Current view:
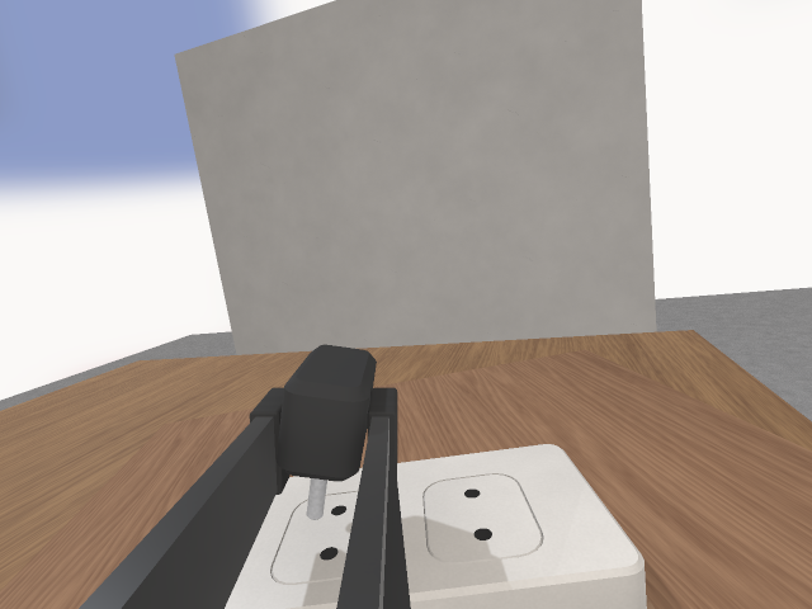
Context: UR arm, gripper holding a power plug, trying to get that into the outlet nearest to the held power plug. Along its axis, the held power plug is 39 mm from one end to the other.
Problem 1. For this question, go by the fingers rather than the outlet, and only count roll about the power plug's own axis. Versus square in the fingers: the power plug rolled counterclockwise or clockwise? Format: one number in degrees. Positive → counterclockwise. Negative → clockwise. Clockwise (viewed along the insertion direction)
0
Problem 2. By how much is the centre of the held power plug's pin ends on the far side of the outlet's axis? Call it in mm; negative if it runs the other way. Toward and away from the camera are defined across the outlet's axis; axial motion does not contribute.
-0.9
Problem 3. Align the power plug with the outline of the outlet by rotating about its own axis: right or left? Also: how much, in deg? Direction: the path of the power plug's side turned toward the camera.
0 degrees
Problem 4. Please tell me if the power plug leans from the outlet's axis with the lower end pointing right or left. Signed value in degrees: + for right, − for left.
-16
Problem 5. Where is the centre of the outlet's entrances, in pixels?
[334, 530]
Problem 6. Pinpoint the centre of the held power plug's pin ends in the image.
[321, 495]
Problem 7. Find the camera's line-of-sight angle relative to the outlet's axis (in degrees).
56
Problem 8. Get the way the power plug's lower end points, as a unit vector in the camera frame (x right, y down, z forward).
[-0.14, 0.98, 0.16]
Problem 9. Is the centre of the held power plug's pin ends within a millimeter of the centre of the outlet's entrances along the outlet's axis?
no
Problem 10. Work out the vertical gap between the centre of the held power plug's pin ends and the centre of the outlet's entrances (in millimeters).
12.4
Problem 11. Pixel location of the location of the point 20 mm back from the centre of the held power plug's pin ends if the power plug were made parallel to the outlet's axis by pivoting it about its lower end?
[309, 430]
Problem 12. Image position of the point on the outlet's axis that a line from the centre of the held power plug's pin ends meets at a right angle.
[327, 491]
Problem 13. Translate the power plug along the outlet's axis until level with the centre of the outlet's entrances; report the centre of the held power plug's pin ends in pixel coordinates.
[328, 534]
